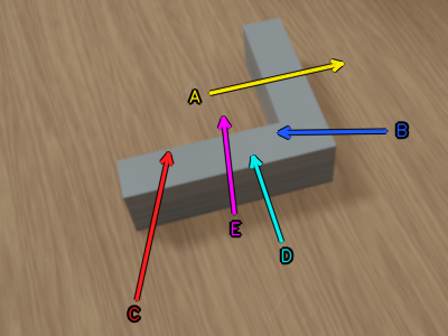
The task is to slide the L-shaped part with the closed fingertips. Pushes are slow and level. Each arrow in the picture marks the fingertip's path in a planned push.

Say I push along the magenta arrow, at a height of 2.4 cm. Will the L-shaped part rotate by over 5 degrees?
Yes.
